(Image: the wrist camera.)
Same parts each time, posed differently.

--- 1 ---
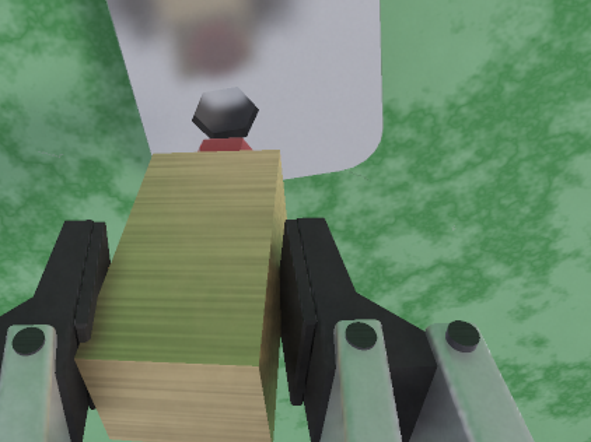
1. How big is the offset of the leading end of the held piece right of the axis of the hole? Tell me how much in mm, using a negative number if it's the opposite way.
-0.3

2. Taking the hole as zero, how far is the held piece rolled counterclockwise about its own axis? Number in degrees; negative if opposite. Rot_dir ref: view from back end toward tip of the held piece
-2

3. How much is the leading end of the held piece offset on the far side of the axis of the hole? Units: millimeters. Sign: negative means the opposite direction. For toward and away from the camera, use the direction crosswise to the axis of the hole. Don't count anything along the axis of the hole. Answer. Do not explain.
-4.1
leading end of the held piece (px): [227, 164]
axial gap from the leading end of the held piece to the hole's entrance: 29.8 mm

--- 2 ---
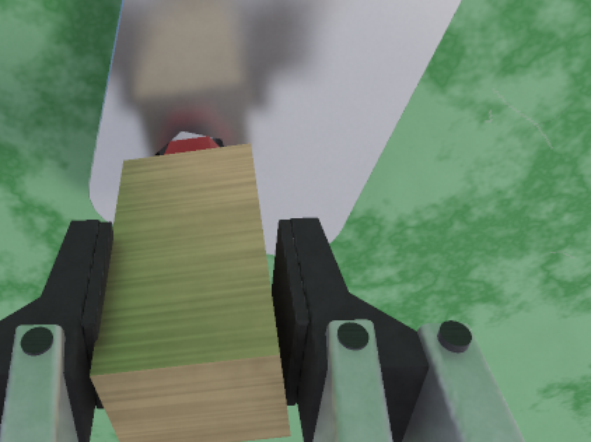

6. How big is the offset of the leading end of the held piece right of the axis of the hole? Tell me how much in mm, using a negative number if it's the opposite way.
0.4

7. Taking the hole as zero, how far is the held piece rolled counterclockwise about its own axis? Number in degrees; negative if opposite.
23

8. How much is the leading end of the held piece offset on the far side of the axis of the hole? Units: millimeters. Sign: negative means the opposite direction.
-1.7
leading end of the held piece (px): [195, 164]
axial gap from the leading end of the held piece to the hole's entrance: 2.9 mm

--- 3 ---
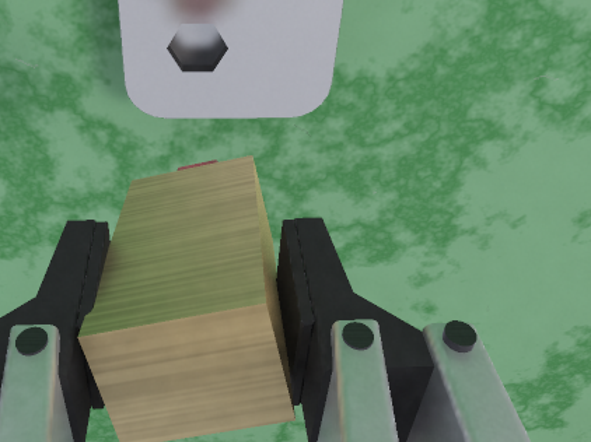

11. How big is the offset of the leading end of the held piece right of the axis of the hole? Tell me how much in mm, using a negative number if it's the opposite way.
1.3

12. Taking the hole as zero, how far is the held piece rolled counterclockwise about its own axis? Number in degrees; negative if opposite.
14

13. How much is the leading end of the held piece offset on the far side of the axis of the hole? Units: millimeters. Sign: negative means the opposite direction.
10.3
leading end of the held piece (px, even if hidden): [205, 191]
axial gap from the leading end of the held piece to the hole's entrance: 59.3 mm

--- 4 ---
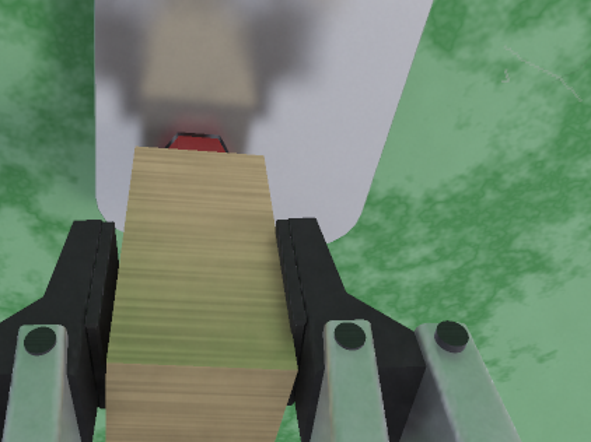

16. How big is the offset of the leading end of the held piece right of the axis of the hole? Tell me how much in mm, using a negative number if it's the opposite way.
-0.1

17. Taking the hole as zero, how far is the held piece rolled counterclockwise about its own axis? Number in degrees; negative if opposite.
0

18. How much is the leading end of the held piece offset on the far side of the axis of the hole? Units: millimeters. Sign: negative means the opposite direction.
0.1
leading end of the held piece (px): [195, 163]
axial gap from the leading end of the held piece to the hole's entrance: 0.2 mm
